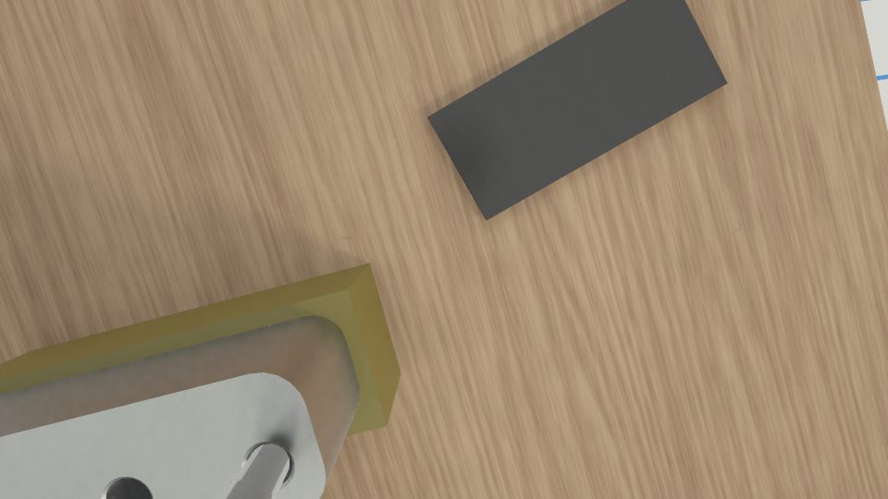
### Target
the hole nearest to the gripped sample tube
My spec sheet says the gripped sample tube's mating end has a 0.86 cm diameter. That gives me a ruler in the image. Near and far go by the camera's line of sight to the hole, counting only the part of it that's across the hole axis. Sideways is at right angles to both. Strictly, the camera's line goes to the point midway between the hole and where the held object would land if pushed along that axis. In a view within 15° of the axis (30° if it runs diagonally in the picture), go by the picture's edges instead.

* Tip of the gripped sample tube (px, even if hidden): [270, 461]
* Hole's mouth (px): [268, 466]
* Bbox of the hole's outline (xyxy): [245, 444, 291, 488]
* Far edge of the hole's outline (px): [256, 485]
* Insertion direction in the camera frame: [0.01, -0.13, 0.99]
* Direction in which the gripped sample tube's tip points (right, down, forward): [-0.06, -0.04, 1.00]
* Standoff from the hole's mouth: 3.1 mm
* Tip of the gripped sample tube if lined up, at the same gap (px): [264, 473]
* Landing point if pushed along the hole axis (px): [274, 455]
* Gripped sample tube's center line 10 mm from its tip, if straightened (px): [256, 484]
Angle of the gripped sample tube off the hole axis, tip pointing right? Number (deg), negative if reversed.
-1
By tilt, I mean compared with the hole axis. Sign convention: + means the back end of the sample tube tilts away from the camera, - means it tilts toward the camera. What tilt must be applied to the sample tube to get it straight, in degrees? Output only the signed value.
+7
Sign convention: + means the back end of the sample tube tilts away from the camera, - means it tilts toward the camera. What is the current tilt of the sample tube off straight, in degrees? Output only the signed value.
-7
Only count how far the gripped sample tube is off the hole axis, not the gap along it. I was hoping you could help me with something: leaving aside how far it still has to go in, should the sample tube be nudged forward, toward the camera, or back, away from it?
back
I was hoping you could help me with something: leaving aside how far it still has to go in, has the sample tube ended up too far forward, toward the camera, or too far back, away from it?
forward
